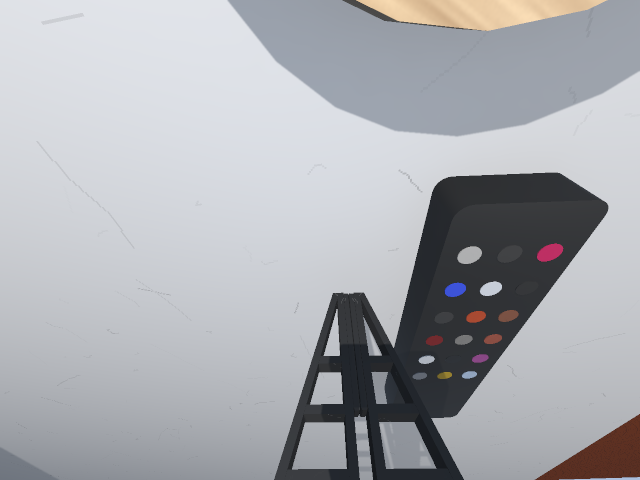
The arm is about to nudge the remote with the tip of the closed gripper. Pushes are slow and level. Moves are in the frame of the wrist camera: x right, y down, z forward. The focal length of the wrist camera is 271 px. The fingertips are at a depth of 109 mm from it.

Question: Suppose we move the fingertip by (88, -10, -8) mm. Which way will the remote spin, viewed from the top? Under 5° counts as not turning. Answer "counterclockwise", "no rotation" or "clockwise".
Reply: clockwise

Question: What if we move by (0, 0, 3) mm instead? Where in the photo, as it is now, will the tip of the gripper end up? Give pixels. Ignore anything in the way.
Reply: (348, 296)
